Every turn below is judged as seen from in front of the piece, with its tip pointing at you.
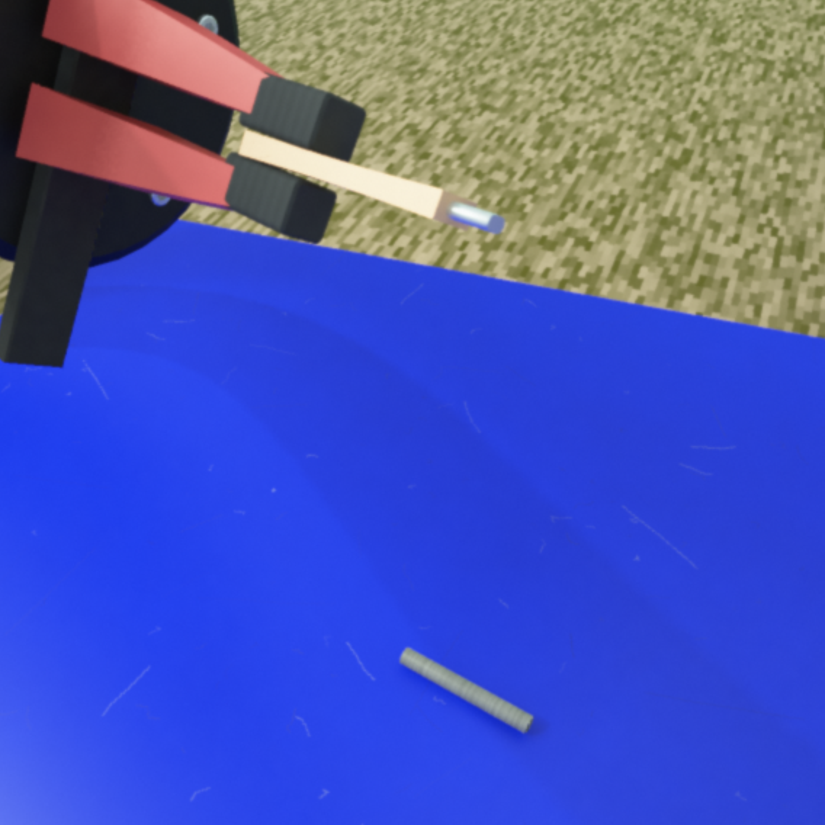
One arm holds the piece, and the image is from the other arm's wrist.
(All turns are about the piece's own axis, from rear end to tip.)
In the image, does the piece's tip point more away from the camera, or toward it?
Toward
